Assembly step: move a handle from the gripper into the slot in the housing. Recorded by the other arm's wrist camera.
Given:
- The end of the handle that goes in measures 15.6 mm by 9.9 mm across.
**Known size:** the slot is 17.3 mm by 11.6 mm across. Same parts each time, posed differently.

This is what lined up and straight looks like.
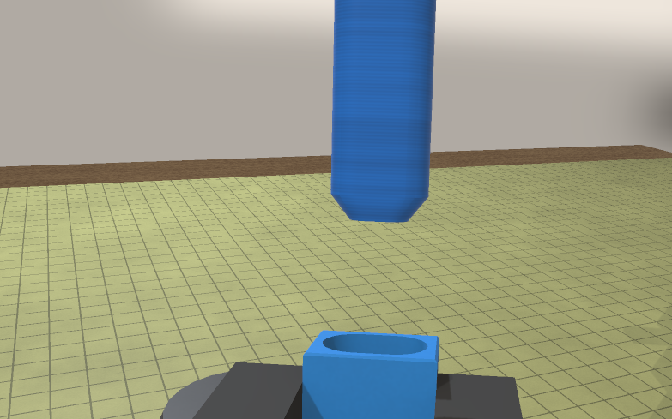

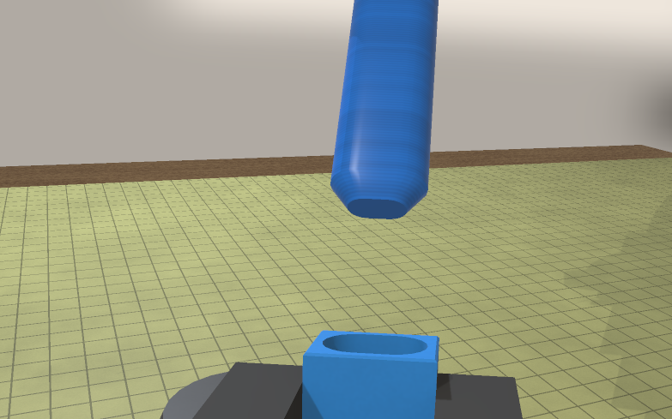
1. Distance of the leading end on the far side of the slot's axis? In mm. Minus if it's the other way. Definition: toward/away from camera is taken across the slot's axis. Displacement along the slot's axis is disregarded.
-2.1

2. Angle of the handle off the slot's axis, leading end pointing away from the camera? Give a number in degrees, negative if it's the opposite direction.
-35

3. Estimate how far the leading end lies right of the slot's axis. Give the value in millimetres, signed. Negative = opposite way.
-0.3

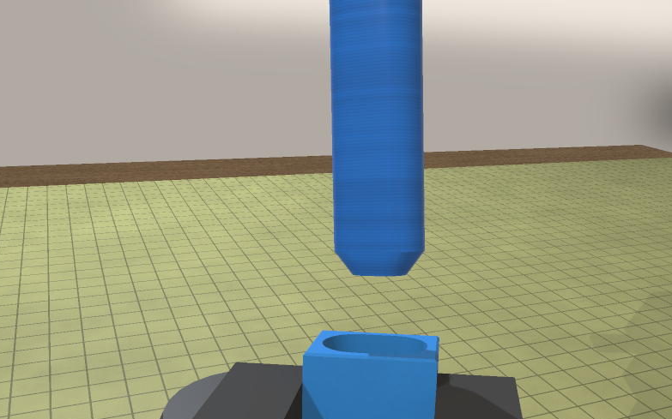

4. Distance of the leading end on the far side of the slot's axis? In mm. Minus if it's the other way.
3.5

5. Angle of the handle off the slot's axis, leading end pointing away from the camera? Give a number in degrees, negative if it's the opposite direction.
-4

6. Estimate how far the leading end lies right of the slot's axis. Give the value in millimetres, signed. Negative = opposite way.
0.4

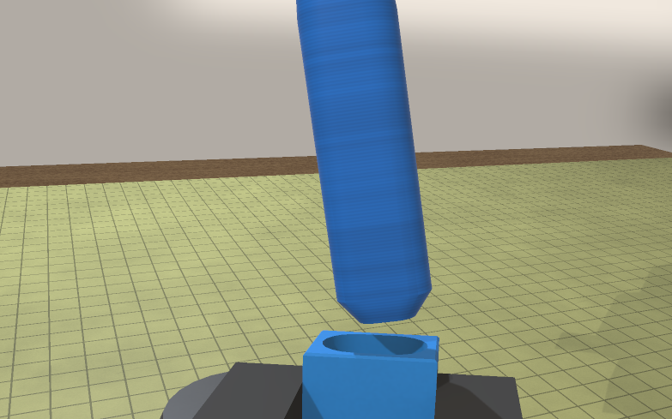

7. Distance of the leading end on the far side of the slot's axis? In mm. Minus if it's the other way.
-0.1

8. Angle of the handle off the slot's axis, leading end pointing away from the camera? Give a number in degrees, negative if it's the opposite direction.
-1

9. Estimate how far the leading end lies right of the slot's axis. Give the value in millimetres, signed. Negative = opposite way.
1.9

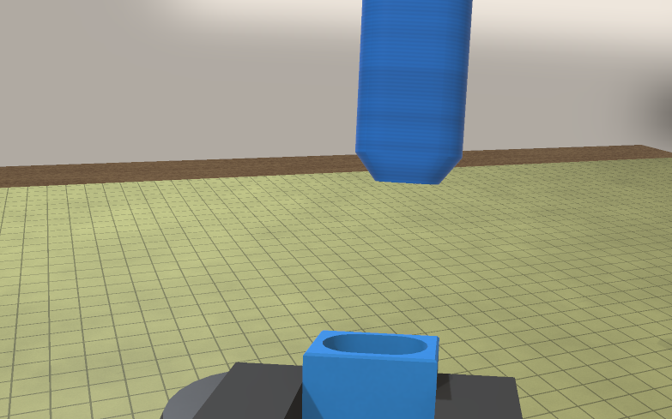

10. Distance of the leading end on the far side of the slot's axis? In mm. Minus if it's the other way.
-9.0

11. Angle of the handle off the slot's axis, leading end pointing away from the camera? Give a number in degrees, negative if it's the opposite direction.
-1

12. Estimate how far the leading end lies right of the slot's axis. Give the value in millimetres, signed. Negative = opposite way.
4.1

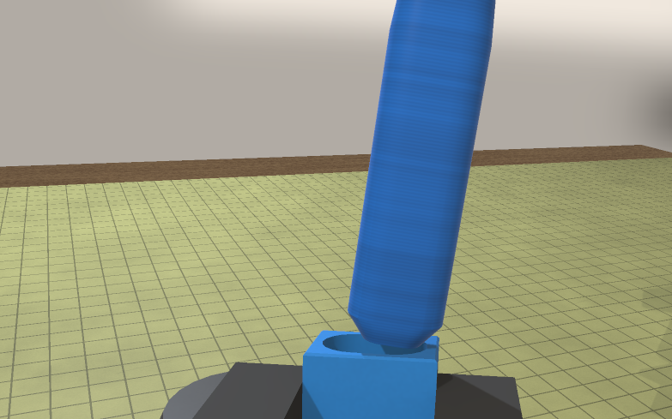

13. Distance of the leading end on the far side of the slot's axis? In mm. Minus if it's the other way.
-0.6

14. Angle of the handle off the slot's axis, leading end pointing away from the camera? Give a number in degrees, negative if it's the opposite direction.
3

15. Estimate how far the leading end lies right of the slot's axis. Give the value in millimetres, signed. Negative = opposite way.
2.6

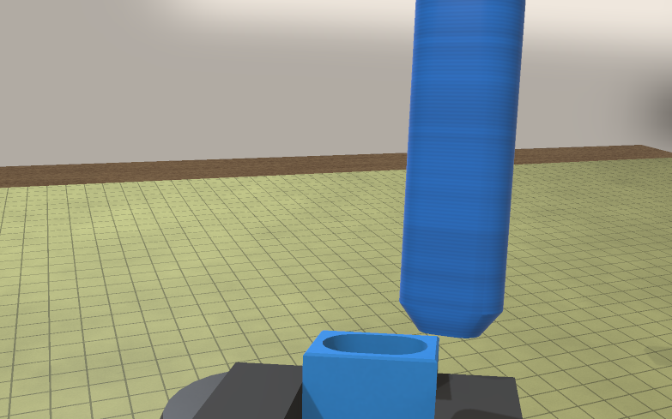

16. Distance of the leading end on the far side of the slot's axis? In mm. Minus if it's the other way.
-9.9

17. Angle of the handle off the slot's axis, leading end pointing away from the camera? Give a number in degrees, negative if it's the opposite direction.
-1

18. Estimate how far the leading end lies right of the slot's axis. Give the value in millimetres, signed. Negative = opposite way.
11.4
